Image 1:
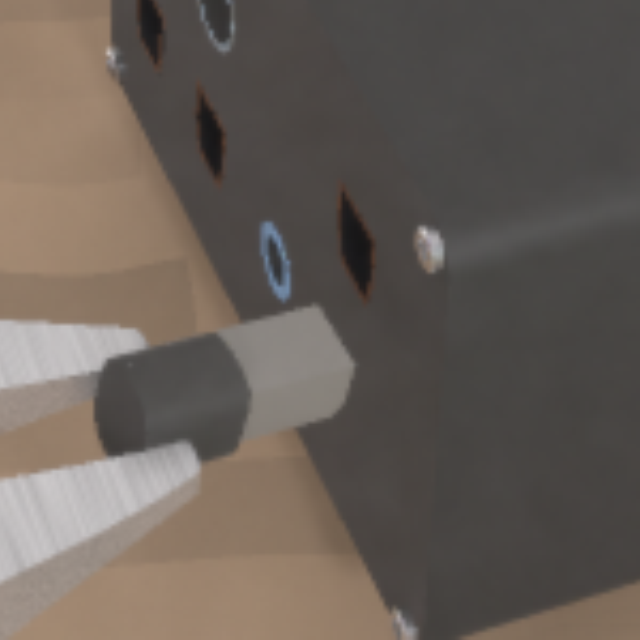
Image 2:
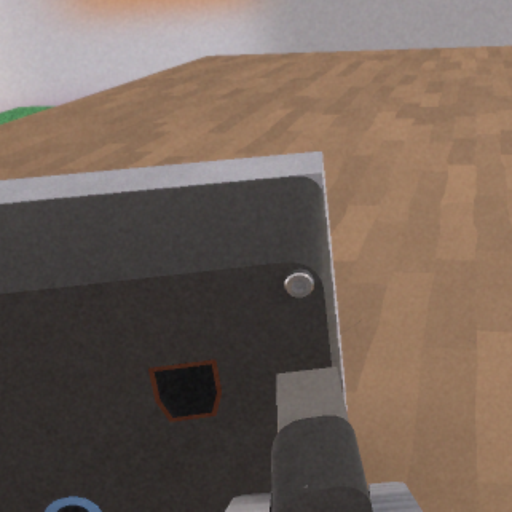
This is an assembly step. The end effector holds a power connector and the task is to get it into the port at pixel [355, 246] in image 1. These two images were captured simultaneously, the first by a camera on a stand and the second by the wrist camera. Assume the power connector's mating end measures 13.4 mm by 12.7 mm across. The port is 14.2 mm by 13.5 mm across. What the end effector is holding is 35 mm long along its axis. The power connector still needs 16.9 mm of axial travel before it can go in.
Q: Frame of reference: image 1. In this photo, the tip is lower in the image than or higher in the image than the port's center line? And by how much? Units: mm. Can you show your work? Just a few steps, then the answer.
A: Tip at (328, 365), port at (355, 246)
Gap along the axis ≈ 16.9 mm
Pushed straight in, it lands at (430, 336)
Its miss has a component of 106.3 px toward the bottom of the picture
Scale that way ≈ 6.45 px/mm
Offset = 106.3 / 6.45 = 16.5 mm
=> lower, 16.5 mm
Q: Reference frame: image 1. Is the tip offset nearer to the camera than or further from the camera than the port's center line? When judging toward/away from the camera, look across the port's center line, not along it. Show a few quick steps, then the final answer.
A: Image 1: tip at (328, 365), port at (355, 246)
Image 2: tip at (307, 398), port at (187, 391)
Let g be the gap along the axis, d the offset away from image 1's camera, and s the offset downward in image 1
s ≈ 16.5 mm
In image 1 it looks 8.2 mm out along the axis: 0.96 g + 0.29 d = 8.2
In image 2 it looks -3.0 mm out along the axis: 0.68 g + 0.69 d + 0.24 s = -3.0
Solving: g = 16.5 mm, d = -26.3 mm
=> nearer
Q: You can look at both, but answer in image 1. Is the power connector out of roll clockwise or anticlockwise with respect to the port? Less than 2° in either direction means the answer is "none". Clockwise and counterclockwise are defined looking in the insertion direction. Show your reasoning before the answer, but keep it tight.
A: Across its tip, its midline runs from (309, 334) to (347, 395)
Matched to the port, that would run from (309, 337) to (348, 392)
So it's rolled about 5° clockwise
=> clockwise
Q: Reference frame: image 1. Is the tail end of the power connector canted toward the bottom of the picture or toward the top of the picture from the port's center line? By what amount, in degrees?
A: up, 1°
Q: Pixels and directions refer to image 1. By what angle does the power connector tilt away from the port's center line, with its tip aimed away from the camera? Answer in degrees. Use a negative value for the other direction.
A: 10
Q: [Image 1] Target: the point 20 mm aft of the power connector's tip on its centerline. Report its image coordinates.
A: (211, 396)
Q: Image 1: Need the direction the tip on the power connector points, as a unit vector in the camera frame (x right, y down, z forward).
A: [0.84, -0.11, 0.53]
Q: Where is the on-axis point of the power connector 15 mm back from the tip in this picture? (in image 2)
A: (312, 447)
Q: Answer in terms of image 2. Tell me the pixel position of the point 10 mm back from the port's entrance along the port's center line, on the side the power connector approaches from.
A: (177, 424)
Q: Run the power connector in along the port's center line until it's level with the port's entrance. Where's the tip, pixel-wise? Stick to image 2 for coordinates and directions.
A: (309, 346)
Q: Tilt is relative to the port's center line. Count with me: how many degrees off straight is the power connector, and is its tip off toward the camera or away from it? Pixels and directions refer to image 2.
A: 10 degrees, away from the camera.
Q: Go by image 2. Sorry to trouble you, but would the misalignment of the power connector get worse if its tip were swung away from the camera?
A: Yes
